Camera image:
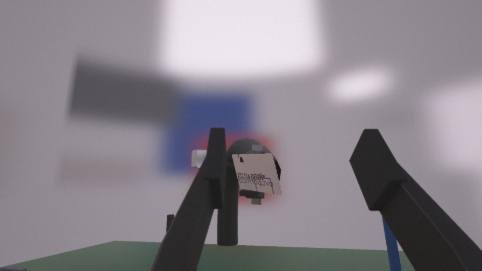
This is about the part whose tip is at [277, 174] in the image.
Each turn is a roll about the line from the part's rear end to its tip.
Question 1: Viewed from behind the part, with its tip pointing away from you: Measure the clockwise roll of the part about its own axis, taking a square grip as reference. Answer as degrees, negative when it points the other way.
18
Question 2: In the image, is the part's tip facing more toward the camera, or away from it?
Toward
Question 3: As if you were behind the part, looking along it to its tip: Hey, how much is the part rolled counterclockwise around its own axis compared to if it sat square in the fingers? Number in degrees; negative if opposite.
-18
